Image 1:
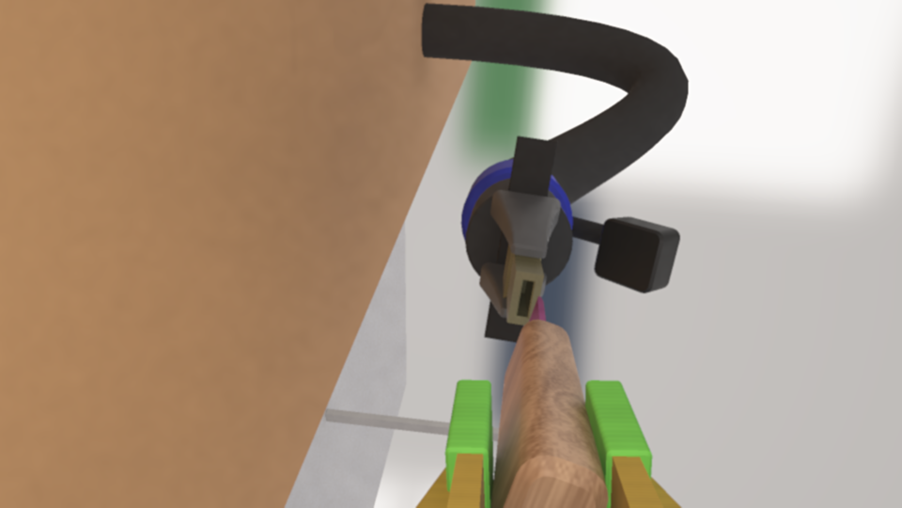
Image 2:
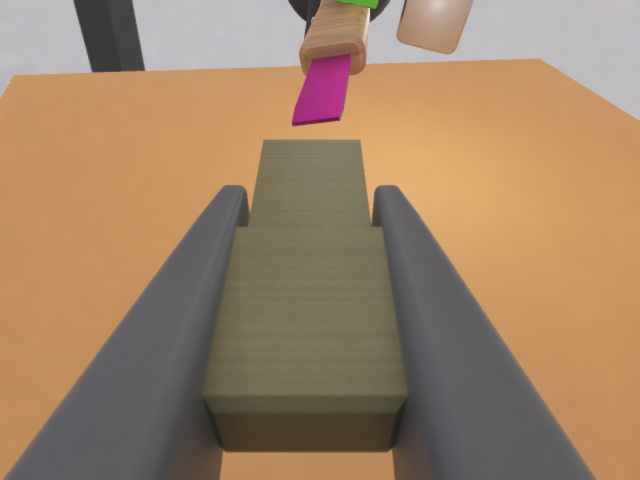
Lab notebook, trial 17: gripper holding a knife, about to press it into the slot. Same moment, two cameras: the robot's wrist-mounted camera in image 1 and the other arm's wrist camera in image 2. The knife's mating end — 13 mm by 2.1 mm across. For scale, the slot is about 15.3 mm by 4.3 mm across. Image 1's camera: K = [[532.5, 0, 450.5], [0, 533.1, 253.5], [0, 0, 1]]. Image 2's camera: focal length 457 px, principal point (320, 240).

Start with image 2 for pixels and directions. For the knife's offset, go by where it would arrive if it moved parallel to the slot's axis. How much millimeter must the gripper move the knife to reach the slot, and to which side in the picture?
0.7 mm to the left
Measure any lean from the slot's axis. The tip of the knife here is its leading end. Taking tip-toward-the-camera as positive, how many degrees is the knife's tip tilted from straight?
3 degrees
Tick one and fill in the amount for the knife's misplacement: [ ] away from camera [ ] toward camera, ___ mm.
Toward camera, 2.6 mm
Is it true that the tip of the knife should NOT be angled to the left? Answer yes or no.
yes
